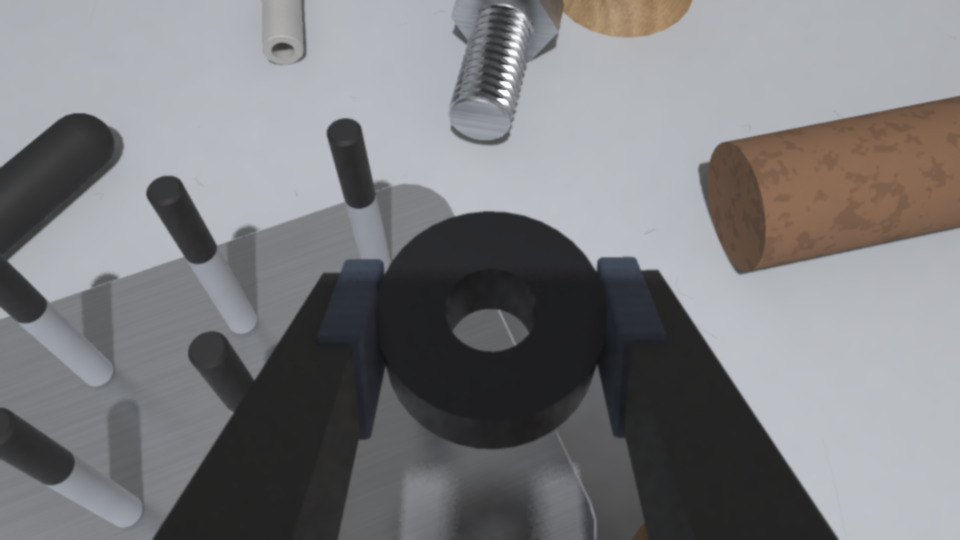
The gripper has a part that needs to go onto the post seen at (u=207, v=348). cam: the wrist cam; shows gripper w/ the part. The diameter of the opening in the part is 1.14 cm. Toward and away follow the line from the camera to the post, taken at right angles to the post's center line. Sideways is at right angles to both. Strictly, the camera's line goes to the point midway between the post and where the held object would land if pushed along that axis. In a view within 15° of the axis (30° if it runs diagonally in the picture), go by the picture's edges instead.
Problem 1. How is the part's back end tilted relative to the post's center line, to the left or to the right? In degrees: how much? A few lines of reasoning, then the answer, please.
Lower end at (490, 346)
10 mm back along its center line: (491, 315)
If it were straight, that would be at (490, 314)
The difference has a component of 0.4 px to the right
At about 7.75 px/mm, that's 0.4 / 7.75 = 0.1 mm
Its back end leans asin(0.1 / 10) = 1° that way, so its lower end points to the left
So: Right, 1 deg

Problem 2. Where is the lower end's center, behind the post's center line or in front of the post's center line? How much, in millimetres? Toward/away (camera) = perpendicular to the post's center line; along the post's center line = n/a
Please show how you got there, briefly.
Lower end at (490, 346), post at (207, 348)
Gap along the axis ≈ 9.8 mm
Pushed straight on, it lands at (490, 374)
Its miss has a component of 128.2 px toward the viewer
Scale that way ≈ 6.08 px/mm
Offset = 128.2 / 6.08 = 21.1 mm
So: In front, 21.1 mm

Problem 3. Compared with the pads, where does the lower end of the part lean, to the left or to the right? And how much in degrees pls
Left, 1 deg

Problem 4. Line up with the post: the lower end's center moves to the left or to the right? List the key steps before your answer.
Lower end at (490, 346), post at (207, 348)
Gap along the axis ≈ 9.8 mm
Pushed straight on, it lands at (490, 374)
Its miss has a component of 255.0 px to the right
Scale that way ≈ 6.81 px/mm
Offset = 255.0 / 6.81 = 37.4 mm
So: Left

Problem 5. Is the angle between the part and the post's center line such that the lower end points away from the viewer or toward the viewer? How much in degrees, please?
Away, 1 deg

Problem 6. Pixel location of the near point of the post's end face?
(211, 362)

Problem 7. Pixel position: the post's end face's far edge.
(203, 334)

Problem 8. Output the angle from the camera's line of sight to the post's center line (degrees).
30 deg

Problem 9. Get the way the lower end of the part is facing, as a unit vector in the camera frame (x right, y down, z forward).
[0.00, 0.48, 0.88]

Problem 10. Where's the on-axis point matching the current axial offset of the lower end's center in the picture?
(186, 319)

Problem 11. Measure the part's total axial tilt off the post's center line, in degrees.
1 deg
